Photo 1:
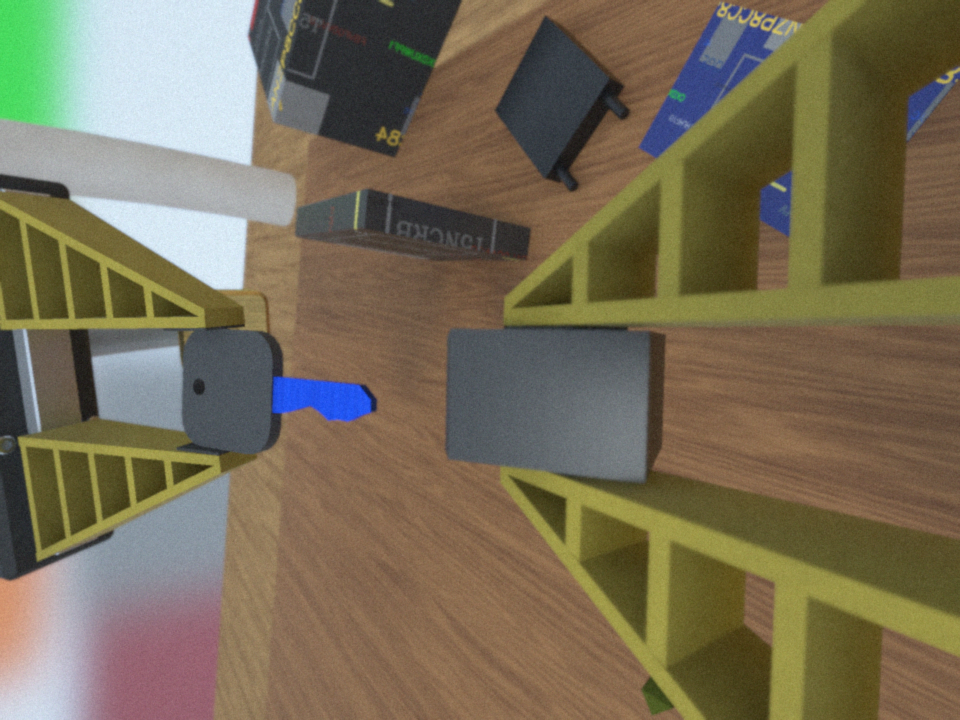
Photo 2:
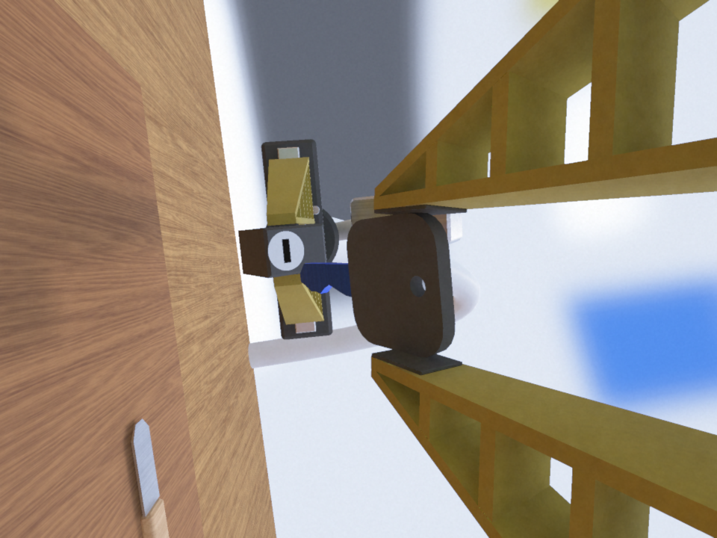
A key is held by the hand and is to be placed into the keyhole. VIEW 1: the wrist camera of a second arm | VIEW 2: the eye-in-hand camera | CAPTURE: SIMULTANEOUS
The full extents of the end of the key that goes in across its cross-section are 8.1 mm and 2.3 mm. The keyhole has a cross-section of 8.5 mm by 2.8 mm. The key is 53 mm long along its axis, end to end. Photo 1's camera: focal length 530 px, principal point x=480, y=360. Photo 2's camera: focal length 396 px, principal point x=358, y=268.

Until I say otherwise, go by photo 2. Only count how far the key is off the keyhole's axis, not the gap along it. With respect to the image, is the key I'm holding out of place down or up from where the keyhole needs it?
down
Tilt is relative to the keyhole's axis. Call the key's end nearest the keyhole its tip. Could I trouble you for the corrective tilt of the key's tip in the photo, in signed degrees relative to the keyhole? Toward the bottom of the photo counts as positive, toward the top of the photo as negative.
-2°
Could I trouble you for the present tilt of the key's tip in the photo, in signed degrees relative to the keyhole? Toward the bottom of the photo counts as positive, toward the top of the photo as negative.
+2°
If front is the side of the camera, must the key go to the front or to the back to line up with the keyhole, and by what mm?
To the back, 8 mm.
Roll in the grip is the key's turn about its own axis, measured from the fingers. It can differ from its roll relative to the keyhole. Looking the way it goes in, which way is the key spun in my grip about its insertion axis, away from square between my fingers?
Counterclockwise
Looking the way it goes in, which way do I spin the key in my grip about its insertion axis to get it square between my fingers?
Clockwise
